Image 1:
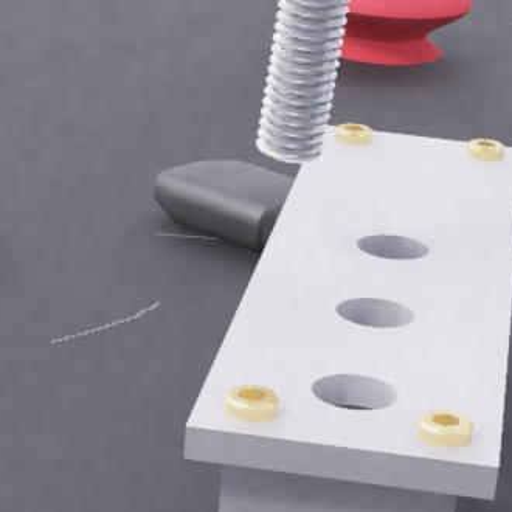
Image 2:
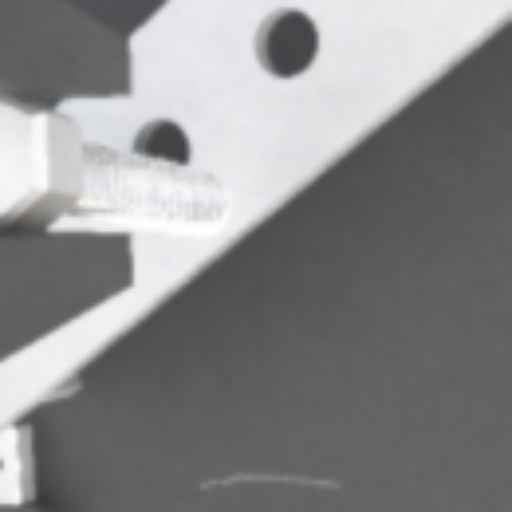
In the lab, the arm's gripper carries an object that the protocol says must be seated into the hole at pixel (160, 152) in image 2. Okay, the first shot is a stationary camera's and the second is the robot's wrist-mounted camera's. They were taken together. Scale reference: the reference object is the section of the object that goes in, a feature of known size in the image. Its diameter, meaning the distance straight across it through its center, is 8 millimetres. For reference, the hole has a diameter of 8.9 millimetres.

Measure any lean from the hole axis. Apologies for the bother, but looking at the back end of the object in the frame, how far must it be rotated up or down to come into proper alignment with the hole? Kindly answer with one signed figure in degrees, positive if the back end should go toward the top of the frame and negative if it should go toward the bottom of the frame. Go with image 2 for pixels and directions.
-6°
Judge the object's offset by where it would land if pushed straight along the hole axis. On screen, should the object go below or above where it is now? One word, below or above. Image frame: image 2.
above
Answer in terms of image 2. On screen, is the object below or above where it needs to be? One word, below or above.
below
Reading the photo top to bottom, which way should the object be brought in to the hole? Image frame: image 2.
Toward the top
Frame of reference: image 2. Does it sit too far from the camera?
No.
